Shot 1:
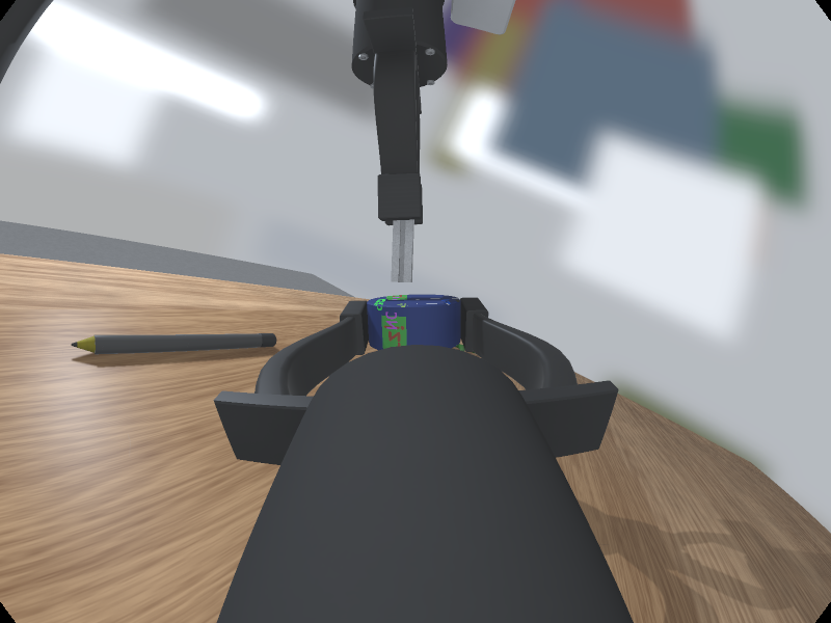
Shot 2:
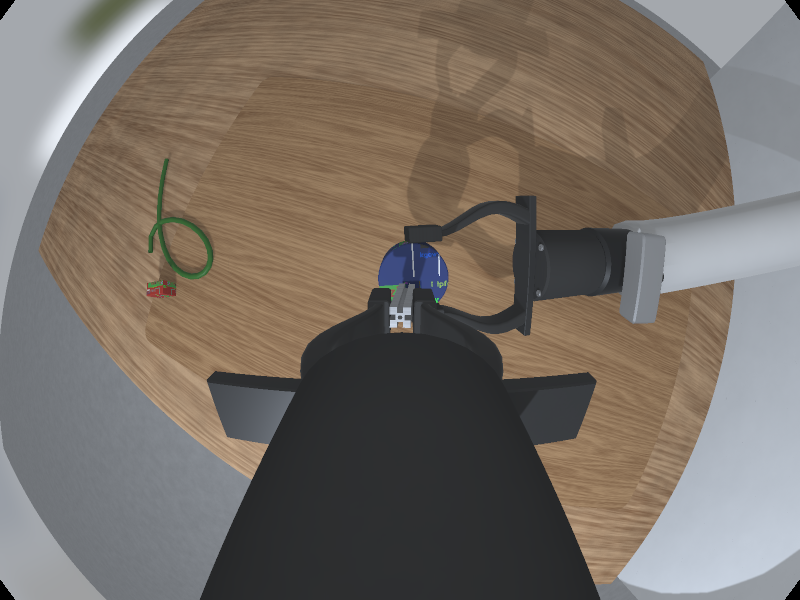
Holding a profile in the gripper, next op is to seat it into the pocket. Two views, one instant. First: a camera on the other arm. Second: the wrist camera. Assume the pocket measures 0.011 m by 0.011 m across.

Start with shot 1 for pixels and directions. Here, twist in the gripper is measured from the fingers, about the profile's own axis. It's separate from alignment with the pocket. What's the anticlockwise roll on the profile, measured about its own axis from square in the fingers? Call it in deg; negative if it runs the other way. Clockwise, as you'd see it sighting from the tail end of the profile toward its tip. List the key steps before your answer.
Across its tip, its midline runs from [392, 281] to [411, 282]
Square in the fingers, that would run from [392, 281] to [411, 282]
So it's rolled about 0°
Answer: 0

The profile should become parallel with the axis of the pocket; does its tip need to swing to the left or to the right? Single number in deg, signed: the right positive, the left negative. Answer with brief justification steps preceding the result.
Tip at [401, 282]
30 mm back along its center line: [403, 224]
If it were straight, that would be at [400, 224]
The difference has a component of 3.6 px to the right
At about 1.95 px/mm, that's 3.6 / 1.95 = 1.8 mm
Its tail end leans asin(1.8 / 30) = 3° that way, so its tip points to the left
Answer: 3

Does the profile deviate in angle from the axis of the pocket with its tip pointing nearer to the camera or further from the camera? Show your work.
If it were straight, the profile would be seen about 86° from end-on
It's seen about 90° from end-on
Its tail end leans 90 - 86 = 4° further from the camera, so its tip points nearer to the camera
Answer: nearer

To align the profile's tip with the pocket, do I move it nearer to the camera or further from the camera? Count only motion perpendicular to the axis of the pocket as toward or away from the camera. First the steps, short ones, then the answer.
Shot 1: tip at [401, 282], pocket at [398, 299]
Shot 2: tip at [407, 291], pocket at [412, 289]
Let g be the gap along the axis, d the offset away from shot 1's camera, and s the offset to the right in shot 1
s ≈ 1.8 mm
In shot 1 it looks 8.8 mm out along the axis: 0.99 g + 0.12 d = 8.8
In shot 2 it looks -3.5 mm across the axis (right is positive): -1.0 d + 0.02 s = -3.5
Solving: g = 8.5 mm, d = 3.5 mm
Answer: nearer

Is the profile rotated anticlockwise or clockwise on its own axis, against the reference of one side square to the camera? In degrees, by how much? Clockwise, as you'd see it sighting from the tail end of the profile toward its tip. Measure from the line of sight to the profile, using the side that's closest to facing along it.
clockwise, 5°

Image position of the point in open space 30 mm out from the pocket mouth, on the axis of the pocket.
[397, 239]

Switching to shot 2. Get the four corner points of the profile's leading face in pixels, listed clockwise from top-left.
[399, 283], [415, 283], [414, 299], [399, 298]

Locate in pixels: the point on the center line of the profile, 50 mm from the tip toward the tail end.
[400, 315]

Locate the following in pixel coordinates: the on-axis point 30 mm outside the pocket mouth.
[414, 304]

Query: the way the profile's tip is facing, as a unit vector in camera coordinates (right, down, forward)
[0.08, -0.25, 0.96]

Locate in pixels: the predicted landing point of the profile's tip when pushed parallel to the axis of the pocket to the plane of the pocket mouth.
[406, 287]

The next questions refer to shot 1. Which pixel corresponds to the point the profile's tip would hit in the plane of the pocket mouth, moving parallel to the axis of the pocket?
[402, 298]

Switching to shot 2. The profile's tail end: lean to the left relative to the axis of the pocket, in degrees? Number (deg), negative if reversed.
4

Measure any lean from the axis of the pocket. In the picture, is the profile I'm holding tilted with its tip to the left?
No
